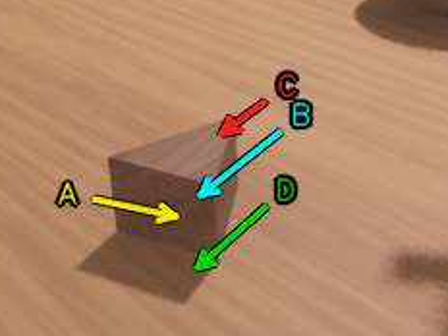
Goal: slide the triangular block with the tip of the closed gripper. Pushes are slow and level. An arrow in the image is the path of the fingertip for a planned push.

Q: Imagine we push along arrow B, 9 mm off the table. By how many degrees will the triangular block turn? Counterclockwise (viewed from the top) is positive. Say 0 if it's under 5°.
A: 0
